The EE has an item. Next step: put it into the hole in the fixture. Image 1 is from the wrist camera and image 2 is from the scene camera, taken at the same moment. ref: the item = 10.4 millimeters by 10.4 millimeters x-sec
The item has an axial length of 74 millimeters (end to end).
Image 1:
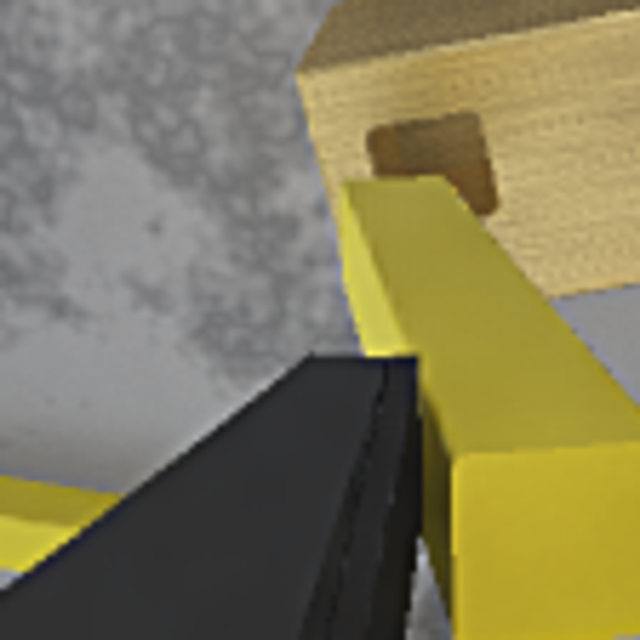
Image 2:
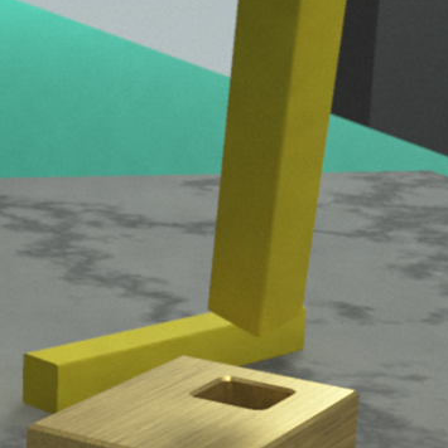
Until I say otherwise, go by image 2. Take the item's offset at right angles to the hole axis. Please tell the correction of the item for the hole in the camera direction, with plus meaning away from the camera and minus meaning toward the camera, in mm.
-3 mm
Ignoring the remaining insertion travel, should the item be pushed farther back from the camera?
No.
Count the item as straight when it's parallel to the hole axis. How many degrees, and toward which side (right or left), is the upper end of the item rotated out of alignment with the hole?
3° to the right
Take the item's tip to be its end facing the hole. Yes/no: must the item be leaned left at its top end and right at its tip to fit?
yes
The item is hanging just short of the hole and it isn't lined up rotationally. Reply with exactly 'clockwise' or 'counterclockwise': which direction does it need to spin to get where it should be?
counterclockwise
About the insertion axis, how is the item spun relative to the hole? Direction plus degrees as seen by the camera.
CW 13°
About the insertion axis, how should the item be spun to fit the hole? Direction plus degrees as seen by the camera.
CCW 13°
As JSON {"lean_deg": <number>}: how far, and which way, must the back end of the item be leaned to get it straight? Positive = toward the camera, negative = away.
{"lean_deg": -18}
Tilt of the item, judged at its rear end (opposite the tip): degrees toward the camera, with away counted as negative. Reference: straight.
18°
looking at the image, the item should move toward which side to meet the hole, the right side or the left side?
the left side
